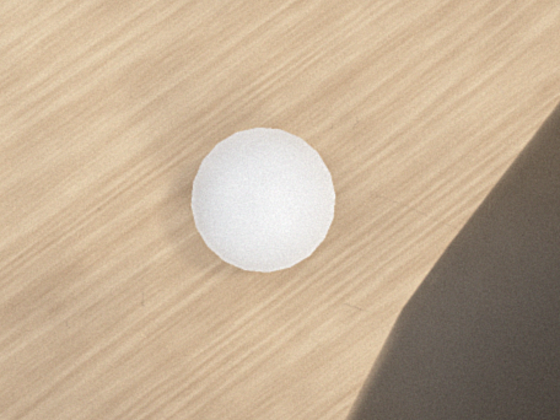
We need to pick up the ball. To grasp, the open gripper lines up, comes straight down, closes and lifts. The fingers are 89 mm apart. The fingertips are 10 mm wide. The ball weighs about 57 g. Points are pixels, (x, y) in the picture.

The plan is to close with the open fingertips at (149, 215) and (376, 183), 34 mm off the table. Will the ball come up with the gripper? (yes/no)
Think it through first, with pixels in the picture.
Way in: clear.
The fingers overlap it by 23 mm from their tips.
Width at the pads: 55 mm
Once gripped, the pads press on it about 10° from head-on.
Weight: about 57 g
Center of mass: (263, 200), 0 mm horizontally from the middle of where it's gripped
The pads can hold that.
Answer: yes
